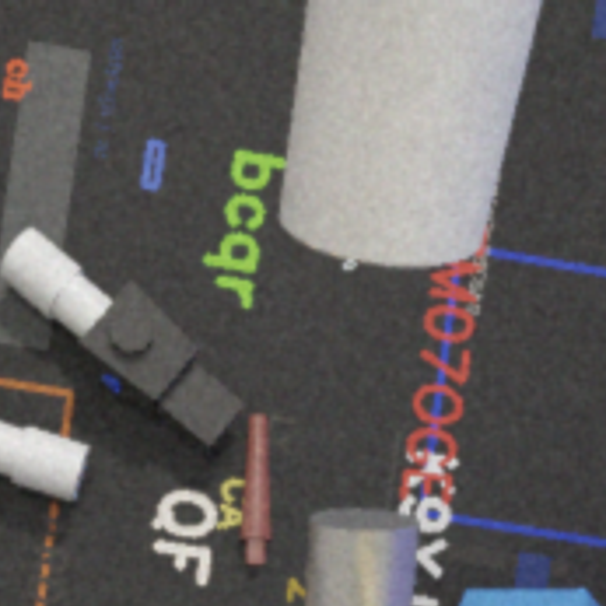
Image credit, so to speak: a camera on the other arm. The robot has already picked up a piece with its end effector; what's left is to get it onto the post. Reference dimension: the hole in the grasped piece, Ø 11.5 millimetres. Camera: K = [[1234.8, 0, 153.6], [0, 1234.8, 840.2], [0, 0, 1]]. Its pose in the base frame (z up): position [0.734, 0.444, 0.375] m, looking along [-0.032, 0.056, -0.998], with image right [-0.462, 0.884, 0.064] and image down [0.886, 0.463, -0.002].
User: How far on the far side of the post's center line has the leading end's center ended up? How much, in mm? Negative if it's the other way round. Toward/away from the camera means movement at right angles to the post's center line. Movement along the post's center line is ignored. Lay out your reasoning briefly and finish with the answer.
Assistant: Leading end at (379, 230), post at (364, 519)
Gap along the axis ≈ 25.8 mm
Pushed straight on, it lands at (357, 532)
Its miss has a component of 13.5 px towards the camera
Scale that way ≈ 2.14 px/mm
Offset = 13.5 / 2.14 = 6.3 mm
=> -6.3

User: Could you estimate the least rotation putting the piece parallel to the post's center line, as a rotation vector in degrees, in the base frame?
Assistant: [10, -16, 3]

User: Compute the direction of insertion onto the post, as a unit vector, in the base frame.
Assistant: [0.78, 0.44, -0.44]

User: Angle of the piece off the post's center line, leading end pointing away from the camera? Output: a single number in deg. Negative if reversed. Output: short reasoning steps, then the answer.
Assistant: If it were straight, the piece would be seen about 90° from end-on
It's seen about 72° from end-on
Its back end leans 90 - 72 = 18° towards the camera, so its leading end points away from the camera
=> 18

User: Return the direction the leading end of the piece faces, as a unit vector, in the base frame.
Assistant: [0.64, 0.30, -0.71]

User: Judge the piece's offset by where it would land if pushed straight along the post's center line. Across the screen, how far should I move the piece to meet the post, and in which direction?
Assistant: 0.6 mm to the right

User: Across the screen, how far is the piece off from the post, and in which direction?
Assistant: 0.6 mm to the left

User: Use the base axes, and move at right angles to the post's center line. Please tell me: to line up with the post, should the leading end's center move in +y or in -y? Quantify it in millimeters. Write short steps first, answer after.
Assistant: Move right ≈ 0.6 mm, along [-0.39, 0.90, 0.21]
Move away from the camera ≈ 6.3 mm, along [-0.49, -0.01, -0.87]
y: 0.6 × 0.9 + 6.3 × -0.01 = 0.5 mm
=> +y, 0.5 mm
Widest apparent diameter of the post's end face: 110 px
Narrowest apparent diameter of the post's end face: 22 px
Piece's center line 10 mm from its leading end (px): (404, 98)
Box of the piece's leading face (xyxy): [278, 195, 480, 268]
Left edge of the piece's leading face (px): (279, 216)
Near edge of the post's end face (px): (363, 530)
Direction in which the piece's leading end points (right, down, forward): [-0.07, 0.71, 0.70]
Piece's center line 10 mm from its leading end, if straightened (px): (389, 94)
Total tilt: 19 degrees
